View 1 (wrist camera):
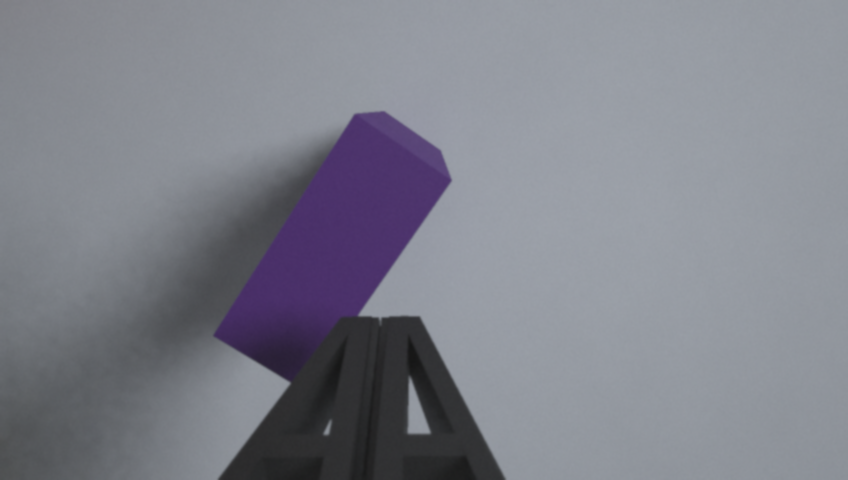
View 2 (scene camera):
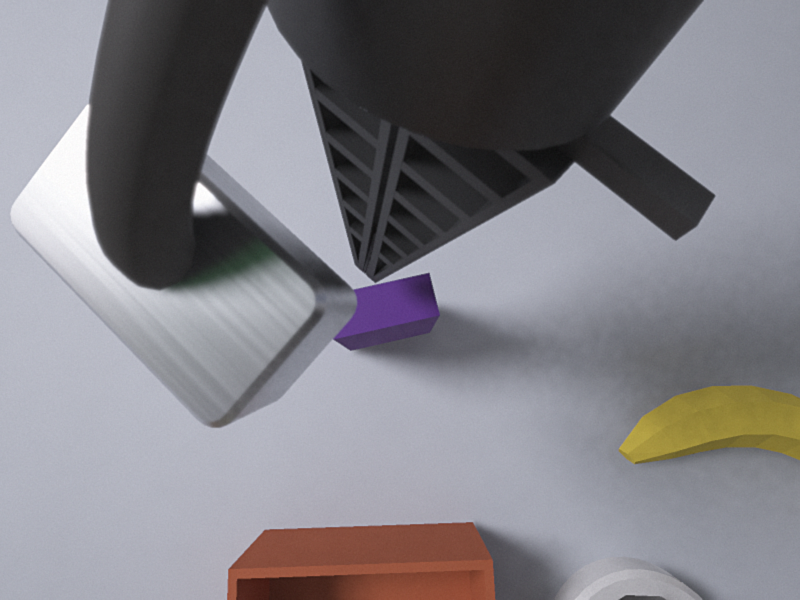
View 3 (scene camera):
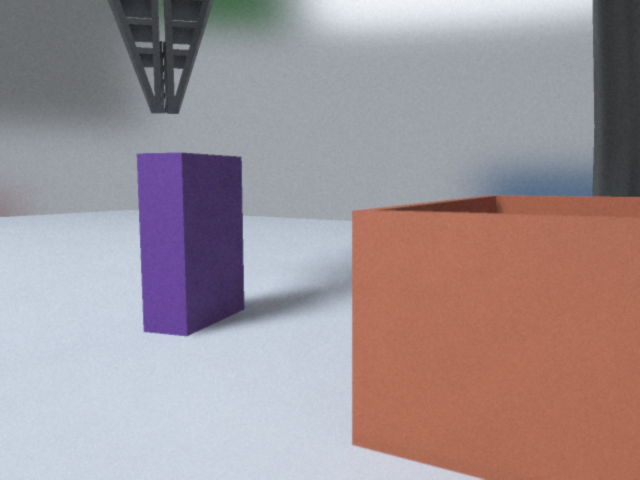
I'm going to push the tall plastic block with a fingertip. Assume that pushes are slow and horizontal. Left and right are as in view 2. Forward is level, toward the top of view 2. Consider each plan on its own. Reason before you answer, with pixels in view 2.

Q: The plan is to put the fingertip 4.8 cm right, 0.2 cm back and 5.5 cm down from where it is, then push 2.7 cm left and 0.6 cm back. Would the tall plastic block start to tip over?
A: Center of mass: [384, 317]
Path: [466, 299] to [415, 310]
The push is 3.6 cm up, and the edge of the base is 2.5 cm past the center of mass.
Tipping takes table friction over about 0.7, and most tables have less.
Answer: No.

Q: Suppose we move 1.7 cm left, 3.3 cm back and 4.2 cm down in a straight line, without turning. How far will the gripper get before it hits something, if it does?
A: Path of the gripper's tip: [371, 268] to [341, 355]
Height above the table: 9.1 cm to 4.9 cm
After 2.5 cm, a finger hits the tall plastic block at [369, 311].
Answer: About 2.5 cm

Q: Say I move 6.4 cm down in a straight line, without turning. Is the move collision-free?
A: Path of the gripper's tip: [371, 268] to [378, 297]
Height above the table: 9.1 cm to 2.7 cm
After 1.9 cm, a finger hits the tall plastic block at [387, 282].
Answer: No.

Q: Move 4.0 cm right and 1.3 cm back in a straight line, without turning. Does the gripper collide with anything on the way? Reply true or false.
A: Path of the gripper's tip: [371, 268] to [469, 299]
Height above the table: 9.1 cm to 9.1 cm
Nothing is in the way.
Answer: false
